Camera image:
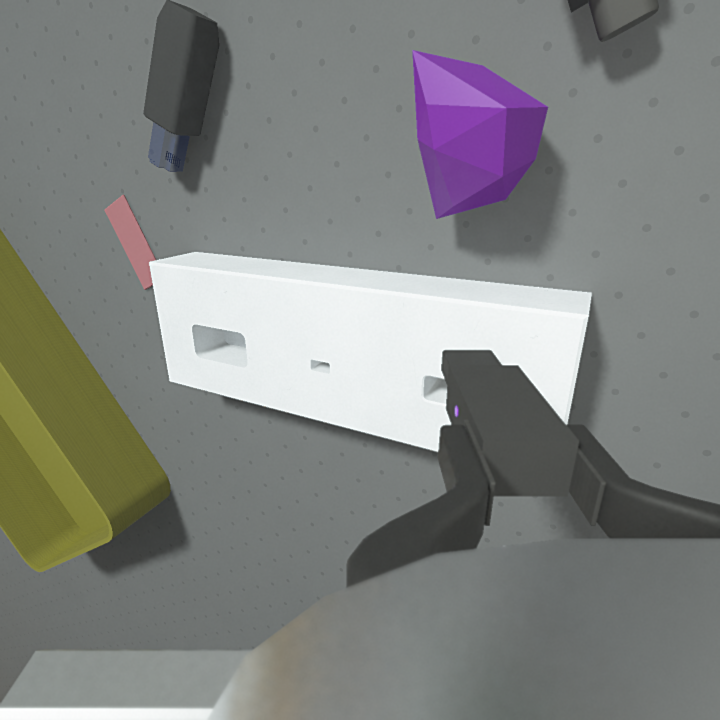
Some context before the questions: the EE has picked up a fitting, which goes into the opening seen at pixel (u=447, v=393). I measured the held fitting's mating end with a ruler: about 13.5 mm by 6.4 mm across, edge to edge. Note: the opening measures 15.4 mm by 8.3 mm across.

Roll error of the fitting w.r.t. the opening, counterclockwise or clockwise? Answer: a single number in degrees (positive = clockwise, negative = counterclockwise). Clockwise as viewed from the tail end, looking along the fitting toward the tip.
0

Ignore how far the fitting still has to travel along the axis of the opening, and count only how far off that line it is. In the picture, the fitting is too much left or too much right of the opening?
Too much right

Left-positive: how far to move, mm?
6.3 mm

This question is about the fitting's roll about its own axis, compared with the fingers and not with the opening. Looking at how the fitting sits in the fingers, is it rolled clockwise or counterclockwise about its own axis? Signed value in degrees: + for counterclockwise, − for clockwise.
0

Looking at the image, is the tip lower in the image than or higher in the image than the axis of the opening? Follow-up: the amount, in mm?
higher, 15.0 mm

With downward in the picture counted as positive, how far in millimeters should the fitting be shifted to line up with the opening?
+15.0 mm

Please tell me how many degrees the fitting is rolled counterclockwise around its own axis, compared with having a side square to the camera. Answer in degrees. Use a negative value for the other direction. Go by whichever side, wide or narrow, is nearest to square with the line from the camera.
-31
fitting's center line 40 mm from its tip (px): x=510, y=439
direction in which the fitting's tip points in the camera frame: [0.00, -0.38, 0.93]

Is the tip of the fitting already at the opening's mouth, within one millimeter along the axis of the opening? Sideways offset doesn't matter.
no
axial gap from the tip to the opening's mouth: 7.7 mm
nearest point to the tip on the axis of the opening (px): x=439, y=403
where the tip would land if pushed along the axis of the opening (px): x=472, y=350
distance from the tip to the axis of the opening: 16.3 mm
